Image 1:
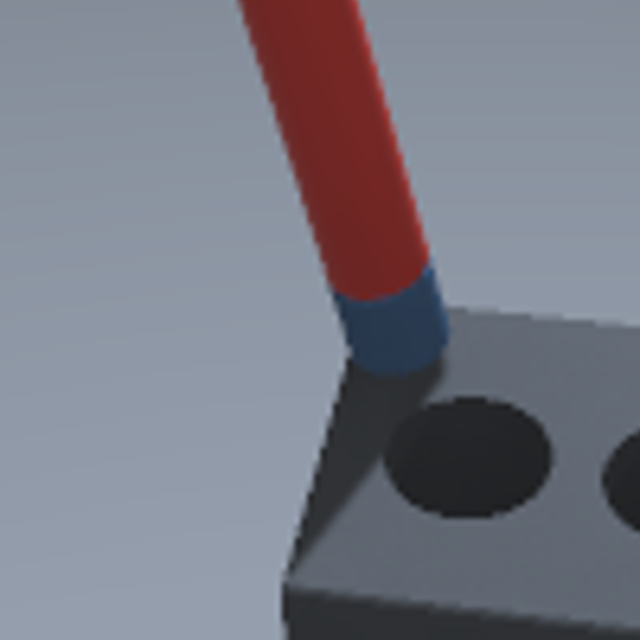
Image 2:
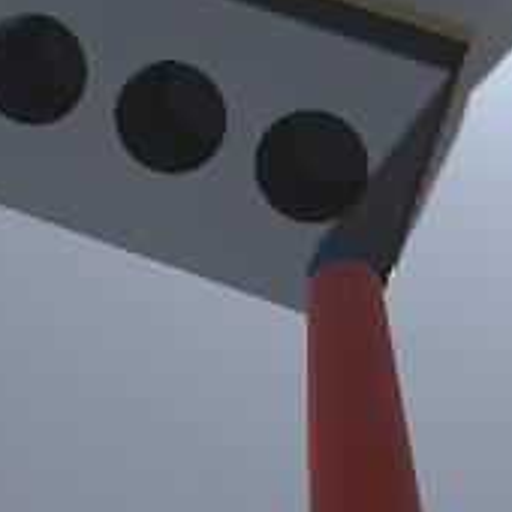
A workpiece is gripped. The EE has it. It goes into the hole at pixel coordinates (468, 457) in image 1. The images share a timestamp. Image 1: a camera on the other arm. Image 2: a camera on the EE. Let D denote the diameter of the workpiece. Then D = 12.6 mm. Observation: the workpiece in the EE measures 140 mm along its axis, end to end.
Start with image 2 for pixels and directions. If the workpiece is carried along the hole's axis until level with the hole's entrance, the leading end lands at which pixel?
(344, 272)
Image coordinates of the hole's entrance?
(311, 166)
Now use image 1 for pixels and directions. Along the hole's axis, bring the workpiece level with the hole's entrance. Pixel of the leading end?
(401, 354)
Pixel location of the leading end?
(401, 343)
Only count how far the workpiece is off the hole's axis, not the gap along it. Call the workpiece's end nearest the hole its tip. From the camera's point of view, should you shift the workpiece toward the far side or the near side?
The near side
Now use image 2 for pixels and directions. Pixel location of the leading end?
(342, 274)
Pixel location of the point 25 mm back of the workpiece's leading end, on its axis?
(346, 315)
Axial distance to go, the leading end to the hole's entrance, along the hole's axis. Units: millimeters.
1.9 mm
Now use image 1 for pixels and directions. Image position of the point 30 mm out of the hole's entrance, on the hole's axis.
(462, 269)
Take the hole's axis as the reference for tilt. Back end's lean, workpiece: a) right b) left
b
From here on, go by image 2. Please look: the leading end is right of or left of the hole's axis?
Right
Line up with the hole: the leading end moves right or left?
Left
